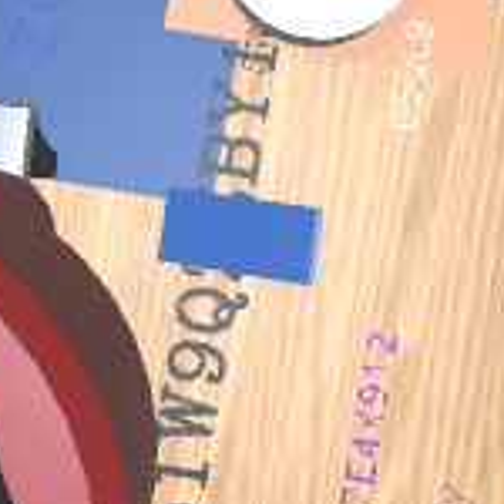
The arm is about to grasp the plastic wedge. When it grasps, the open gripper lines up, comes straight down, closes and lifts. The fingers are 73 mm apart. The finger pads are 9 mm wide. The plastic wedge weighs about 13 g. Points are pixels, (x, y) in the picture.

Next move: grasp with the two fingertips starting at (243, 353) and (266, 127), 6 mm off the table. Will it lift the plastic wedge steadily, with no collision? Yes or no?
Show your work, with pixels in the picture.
Way in: clear.
The fingers overlap it by 10 mm from their tips.
Width at the pads: 23 mm
Once gripped, the pads press on it head-on.
Weight: about 13 g
Center of mass: (257, 237), 1 mm horizontally from the middle of where it's gripped
The pads can hold that.
Answer: Yes
